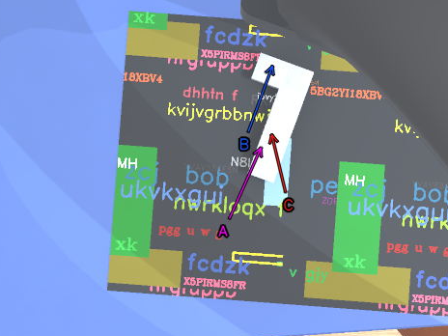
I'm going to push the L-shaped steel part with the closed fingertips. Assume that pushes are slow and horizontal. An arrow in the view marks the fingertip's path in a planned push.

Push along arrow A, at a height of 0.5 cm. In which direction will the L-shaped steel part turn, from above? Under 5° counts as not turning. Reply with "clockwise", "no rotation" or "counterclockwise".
no rotation
